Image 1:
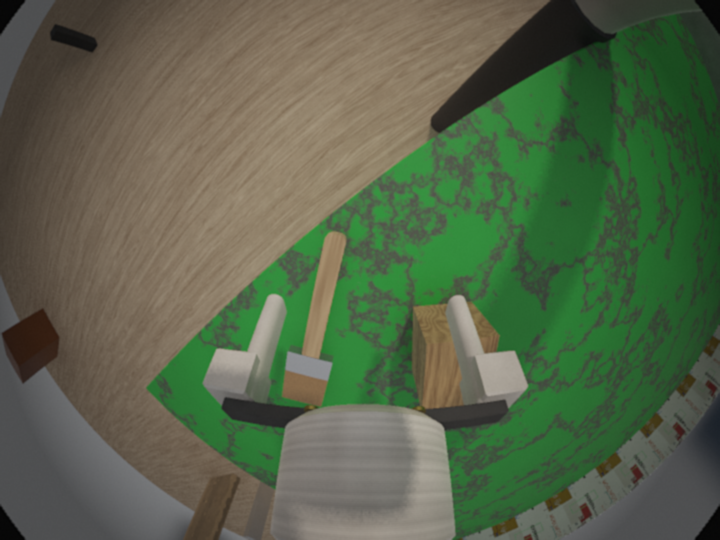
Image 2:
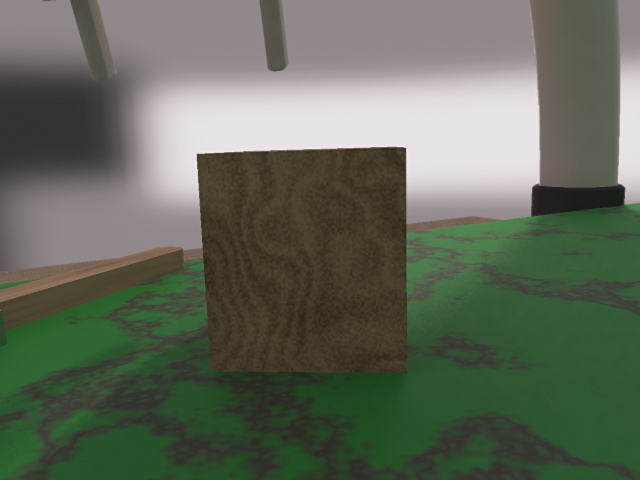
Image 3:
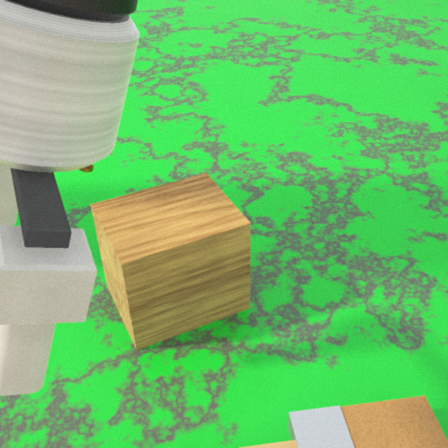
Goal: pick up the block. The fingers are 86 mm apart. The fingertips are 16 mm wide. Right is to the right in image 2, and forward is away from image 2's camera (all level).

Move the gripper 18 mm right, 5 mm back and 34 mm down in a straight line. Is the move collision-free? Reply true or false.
true
